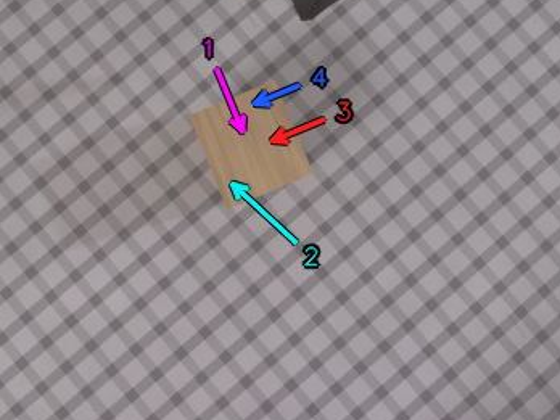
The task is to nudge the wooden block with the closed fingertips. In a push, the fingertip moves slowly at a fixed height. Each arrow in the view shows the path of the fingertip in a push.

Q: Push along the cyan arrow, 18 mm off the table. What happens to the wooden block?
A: It slides, and turns clockwise by about 25° (seen from above).
